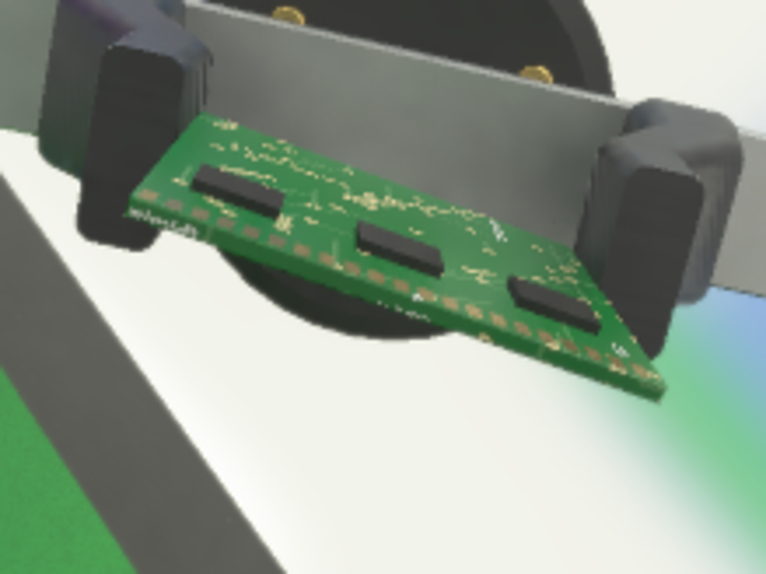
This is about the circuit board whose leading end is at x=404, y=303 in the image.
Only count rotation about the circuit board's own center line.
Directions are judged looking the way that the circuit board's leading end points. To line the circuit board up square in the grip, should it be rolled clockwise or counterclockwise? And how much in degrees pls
8° clockwise
